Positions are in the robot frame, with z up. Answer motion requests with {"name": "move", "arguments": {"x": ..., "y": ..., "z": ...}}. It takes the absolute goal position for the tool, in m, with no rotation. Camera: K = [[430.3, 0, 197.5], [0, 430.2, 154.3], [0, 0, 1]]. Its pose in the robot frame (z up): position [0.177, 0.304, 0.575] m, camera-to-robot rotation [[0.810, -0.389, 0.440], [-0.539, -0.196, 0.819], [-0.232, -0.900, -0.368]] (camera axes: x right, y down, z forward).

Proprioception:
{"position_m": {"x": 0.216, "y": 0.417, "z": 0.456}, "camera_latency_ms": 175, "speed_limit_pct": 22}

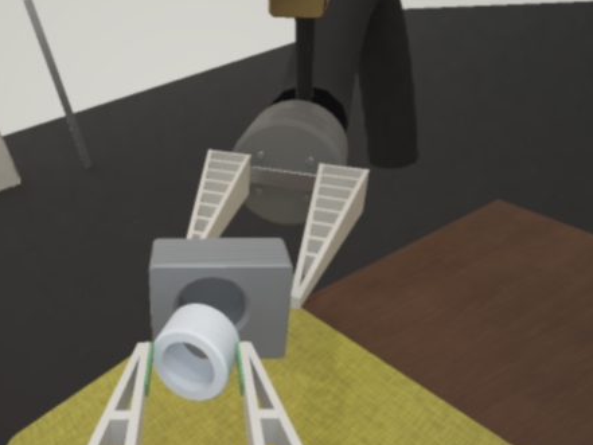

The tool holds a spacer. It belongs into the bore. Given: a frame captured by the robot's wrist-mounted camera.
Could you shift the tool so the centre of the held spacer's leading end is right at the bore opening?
{"name": "move", "arguments": {"x": 0.228, "y": 0.430, "z": 0.453}}
